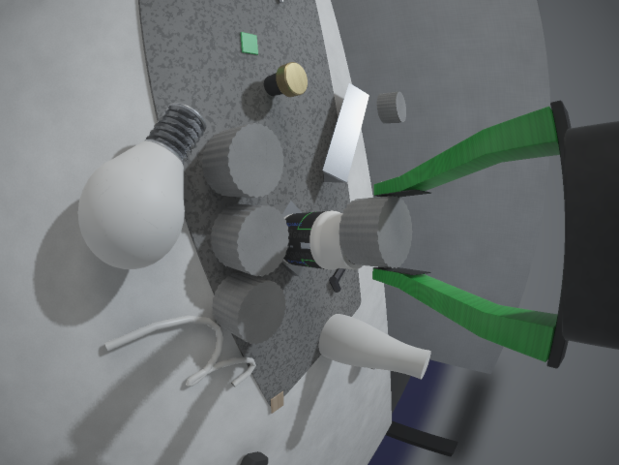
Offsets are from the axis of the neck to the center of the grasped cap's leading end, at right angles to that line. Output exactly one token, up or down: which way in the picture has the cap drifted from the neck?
up

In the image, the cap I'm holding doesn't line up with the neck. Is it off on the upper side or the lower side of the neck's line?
upper
